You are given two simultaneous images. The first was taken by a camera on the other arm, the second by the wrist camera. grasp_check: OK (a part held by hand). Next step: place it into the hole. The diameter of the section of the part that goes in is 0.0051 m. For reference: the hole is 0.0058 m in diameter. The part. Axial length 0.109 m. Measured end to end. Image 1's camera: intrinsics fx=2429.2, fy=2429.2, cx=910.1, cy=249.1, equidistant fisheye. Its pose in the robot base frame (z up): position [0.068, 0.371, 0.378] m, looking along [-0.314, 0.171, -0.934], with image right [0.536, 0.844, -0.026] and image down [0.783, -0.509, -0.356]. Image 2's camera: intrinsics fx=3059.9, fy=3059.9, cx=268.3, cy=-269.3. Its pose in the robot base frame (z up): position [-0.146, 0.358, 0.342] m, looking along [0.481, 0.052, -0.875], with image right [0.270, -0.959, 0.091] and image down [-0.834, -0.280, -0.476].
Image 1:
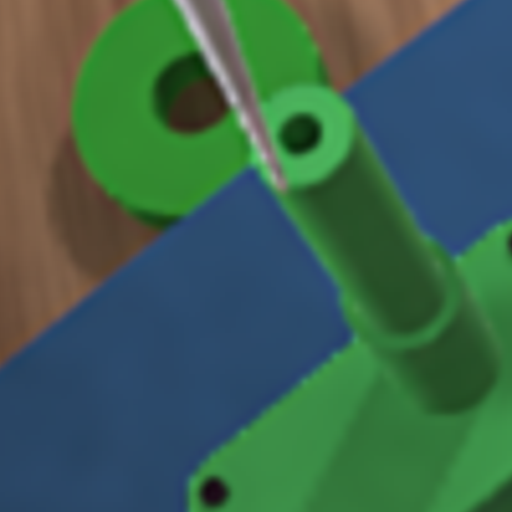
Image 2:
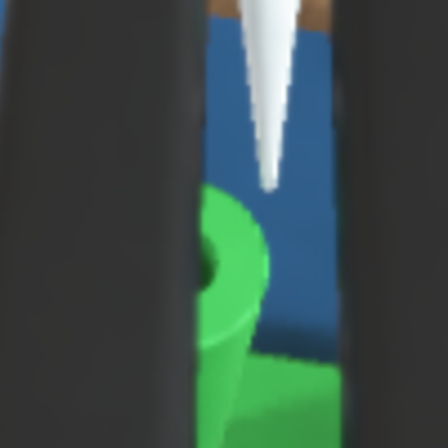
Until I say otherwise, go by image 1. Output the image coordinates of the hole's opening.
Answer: (300, 133)

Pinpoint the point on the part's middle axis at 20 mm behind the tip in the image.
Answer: (246, 105)

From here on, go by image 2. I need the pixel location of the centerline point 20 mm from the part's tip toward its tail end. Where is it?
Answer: (268, 89)

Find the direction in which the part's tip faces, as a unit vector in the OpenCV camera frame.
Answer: [0.00, 0.46, 0.89]

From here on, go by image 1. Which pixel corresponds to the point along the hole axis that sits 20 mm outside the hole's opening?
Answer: (255, 62)

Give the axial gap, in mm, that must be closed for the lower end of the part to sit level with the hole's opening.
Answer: 3.1 mm

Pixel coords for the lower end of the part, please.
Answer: (283, 187)

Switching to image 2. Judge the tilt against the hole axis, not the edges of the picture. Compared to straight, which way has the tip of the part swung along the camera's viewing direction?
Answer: Away from the camera

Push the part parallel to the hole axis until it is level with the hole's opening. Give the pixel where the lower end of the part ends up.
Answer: (265, 199)

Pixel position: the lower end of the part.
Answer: (268, 184)

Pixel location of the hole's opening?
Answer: (180, 261)

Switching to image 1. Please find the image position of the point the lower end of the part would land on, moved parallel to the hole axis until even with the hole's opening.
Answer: (290, 197)

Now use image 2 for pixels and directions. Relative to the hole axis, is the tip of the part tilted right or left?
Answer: Right

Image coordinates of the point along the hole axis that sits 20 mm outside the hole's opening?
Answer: (199, 168)

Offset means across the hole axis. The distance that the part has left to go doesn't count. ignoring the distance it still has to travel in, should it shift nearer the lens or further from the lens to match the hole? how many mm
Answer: nearer the lens, 6.4 mm

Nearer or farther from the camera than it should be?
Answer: farther
